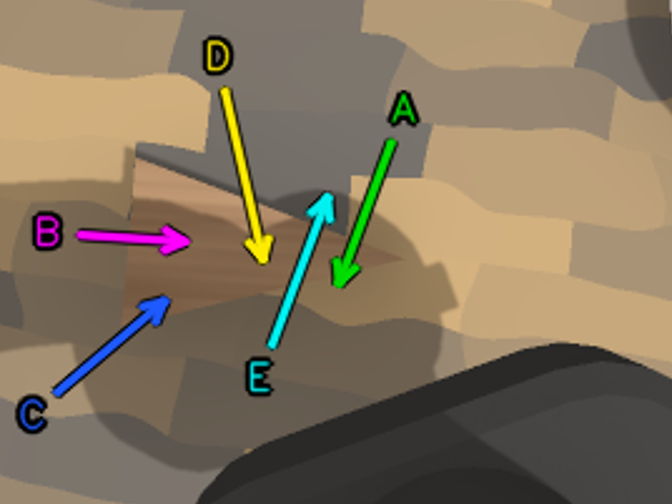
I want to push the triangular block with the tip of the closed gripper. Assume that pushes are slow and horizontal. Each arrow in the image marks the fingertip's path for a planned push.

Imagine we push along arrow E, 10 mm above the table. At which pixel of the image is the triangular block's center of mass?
(226, 246)

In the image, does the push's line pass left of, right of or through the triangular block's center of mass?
Right of it

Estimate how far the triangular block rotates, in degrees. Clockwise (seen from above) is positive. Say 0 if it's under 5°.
-40
